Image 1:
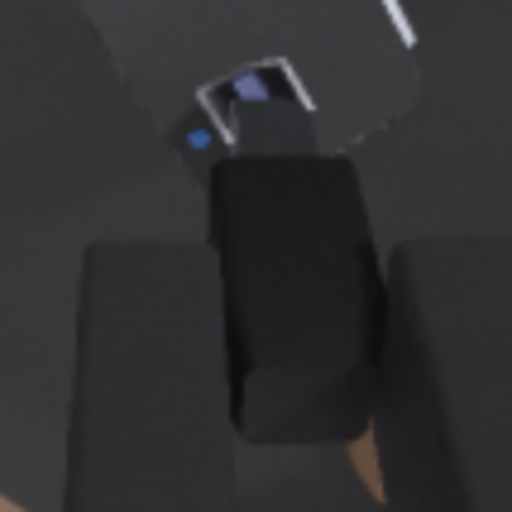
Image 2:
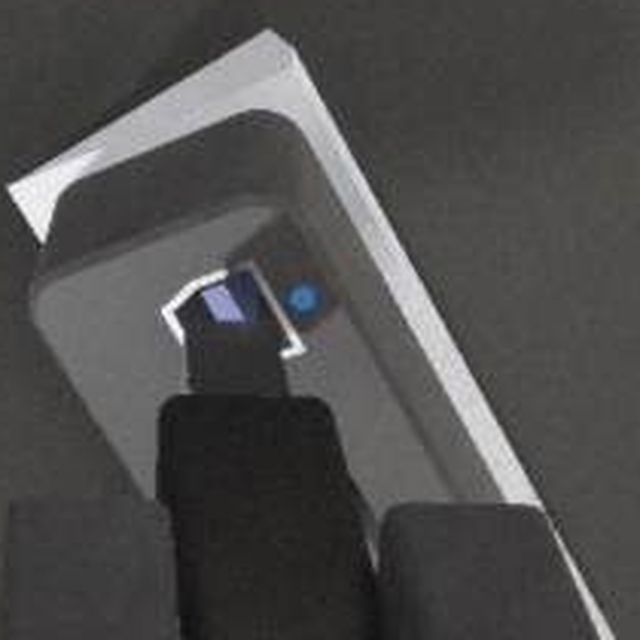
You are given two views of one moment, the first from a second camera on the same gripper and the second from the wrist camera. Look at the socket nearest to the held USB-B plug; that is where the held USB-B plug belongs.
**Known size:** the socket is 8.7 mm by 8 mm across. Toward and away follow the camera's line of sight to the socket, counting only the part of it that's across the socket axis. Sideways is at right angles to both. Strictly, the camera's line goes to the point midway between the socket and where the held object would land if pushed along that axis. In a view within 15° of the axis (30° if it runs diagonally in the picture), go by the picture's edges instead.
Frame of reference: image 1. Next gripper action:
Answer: Swing the held USB-B plug's back end 8 degrees right, pivoting on its tip. Twist it 29 degrees counterclockwise, as seen from its back end. Then push it straight in.
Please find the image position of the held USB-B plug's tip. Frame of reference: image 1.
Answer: (269, 129)
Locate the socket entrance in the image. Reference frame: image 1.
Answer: (258, 105)
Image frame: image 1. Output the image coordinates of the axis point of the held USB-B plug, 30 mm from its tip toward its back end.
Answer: (299, 346)
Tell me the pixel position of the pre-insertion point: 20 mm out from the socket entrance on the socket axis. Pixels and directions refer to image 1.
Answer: (304, 217)
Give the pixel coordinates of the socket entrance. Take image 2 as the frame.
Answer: (229, 323)
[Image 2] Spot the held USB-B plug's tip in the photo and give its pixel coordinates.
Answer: (226, 360)
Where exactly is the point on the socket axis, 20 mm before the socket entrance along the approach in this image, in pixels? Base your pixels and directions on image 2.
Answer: (220, 496)
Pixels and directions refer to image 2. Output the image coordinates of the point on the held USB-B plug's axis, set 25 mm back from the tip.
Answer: (263, 591)
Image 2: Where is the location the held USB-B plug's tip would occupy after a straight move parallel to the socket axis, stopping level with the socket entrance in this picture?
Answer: (228, 323)
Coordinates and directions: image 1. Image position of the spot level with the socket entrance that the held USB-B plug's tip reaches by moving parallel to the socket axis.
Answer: (258, 105)
